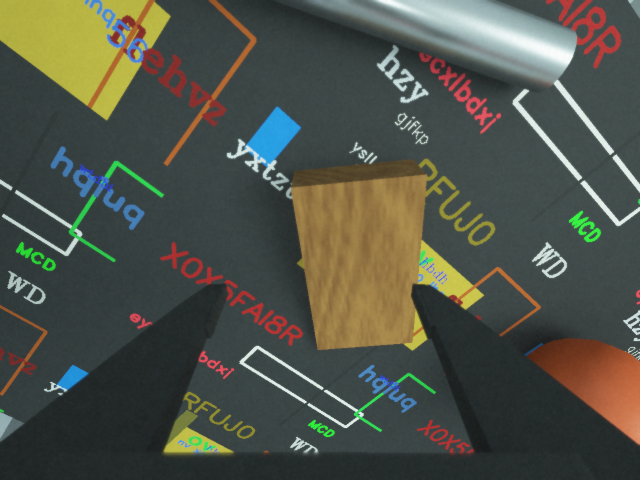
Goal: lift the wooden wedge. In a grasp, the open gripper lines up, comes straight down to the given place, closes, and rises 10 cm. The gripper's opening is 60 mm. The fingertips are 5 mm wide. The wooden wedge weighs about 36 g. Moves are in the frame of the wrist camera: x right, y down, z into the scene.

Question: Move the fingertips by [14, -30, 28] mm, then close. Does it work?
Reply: Yes

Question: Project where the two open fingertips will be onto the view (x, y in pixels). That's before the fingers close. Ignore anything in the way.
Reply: [280, 204] and [429, 204]

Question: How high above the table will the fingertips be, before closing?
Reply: 11 mm

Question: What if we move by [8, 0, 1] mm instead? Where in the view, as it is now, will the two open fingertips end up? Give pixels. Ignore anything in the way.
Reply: [250, 288] and [434, 289]

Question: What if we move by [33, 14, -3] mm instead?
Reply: [327, 333] and [516, 333]
